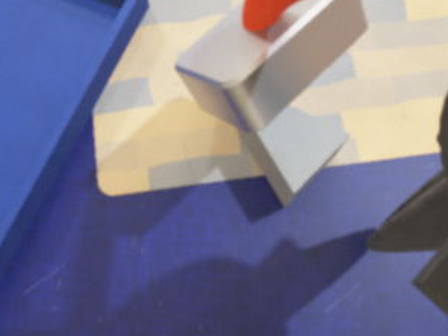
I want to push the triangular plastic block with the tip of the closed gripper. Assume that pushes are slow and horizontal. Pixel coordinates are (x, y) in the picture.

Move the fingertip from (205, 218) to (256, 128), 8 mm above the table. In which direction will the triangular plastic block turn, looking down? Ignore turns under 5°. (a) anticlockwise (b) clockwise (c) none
b
